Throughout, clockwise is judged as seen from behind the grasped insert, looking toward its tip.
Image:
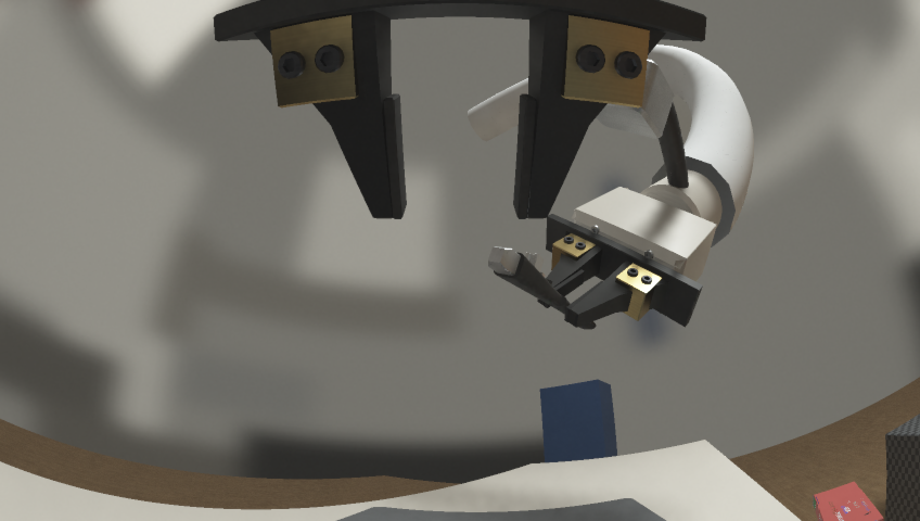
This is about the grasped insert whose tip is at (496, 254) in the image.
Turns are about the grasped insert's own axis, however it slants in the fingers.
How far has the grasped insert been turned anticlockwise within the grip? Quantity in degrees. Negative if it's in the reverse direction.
-19
